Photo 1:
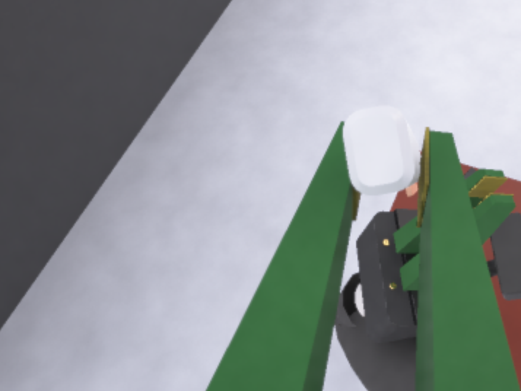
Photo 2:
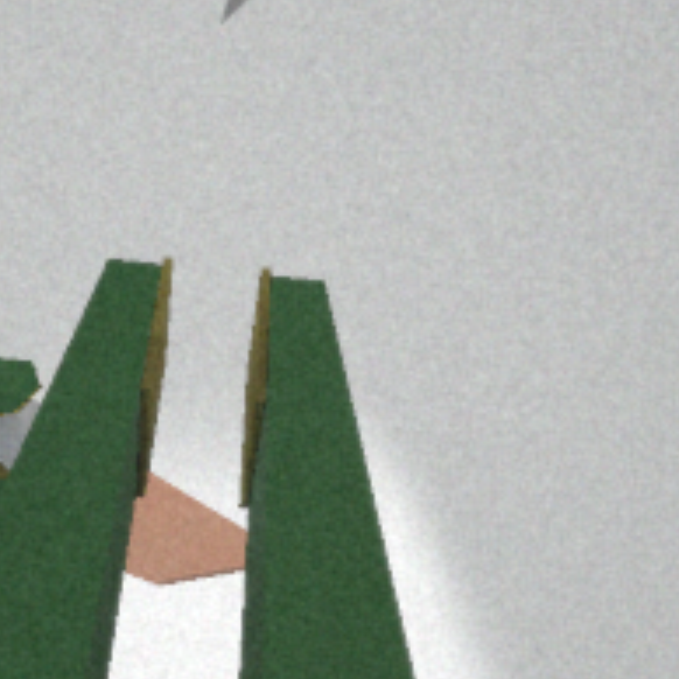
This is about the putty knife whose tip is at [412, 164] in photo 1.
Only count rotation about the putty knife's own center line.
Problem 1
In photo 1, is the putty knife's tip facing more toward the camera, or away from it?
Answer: away
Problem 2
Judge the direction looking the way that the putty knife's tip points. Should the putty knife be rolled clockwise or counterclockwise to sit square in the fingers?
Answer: clockwise
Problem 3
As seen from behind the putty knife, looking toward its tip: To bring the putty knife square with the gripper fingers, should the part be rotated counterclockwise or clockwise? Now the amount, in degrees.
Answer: 16° clockwise
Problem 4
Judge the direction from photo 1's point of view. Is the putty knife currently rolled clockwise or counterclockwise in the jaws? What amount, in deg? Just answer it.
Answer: 16° counterclockwise
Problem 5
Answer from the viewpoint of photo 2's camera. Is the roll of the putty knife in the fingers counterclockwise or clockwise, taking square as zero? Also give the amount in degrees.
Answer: 16° clockwise
